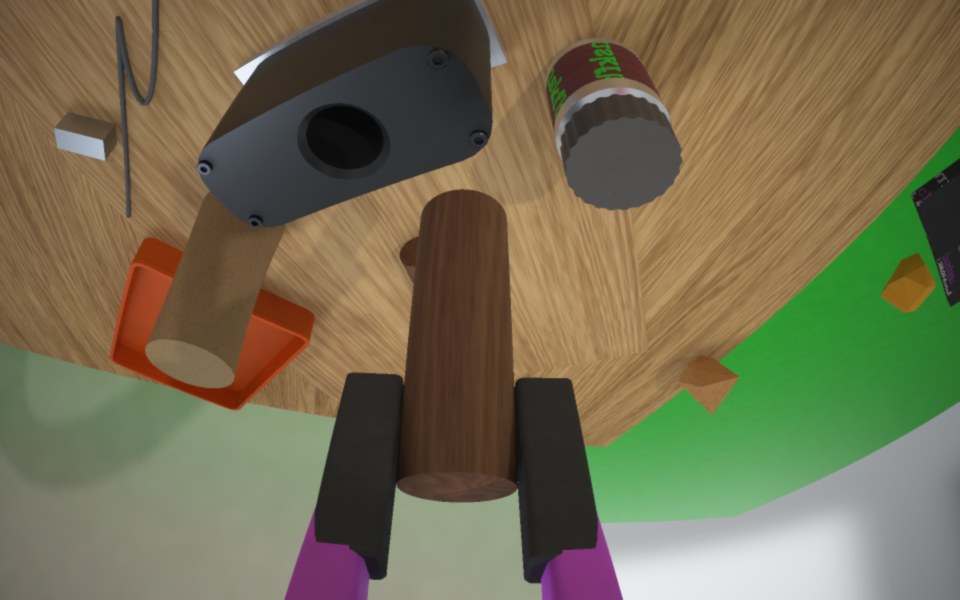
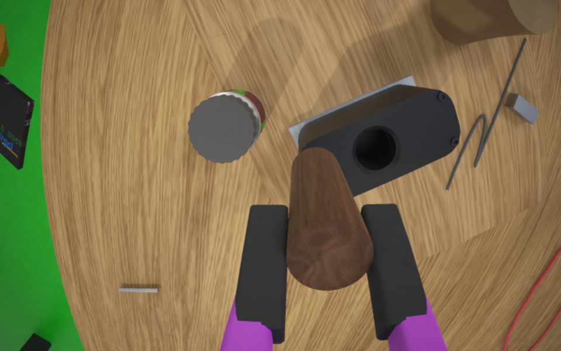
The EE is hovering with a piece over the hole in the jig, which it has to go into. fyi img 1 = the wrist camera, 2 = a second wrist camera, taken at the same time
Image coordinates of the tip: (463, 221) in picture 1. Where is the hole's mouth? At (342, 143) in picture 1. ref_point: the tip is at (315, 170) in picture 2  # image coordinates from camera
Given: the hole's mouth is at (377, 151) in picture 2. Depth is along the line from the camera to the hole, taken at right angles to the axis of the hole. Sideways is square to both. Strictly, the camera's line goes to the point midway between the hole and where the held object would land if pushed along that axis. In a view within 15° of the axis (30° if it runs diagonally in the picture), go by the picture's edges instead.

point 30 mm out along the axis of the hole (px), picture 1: (317, 226)
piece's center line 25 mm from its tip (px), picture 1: (460, 319)
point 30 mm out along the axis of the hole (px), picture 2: (396, 171)
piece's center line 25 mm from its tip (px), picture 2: (320, 197)
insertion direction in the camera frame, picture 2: [0.05, -0.33, 0.94]
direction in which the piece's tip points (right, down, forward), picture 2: [0.05, -0.33, 0.94]
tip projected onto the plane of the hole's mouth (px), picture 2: (311, 151)
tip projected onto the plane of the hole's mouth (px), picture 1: (466, 143)
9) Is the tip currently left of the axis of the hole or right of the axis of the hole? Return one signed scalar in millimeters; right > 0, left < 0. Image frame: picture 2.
-26.9
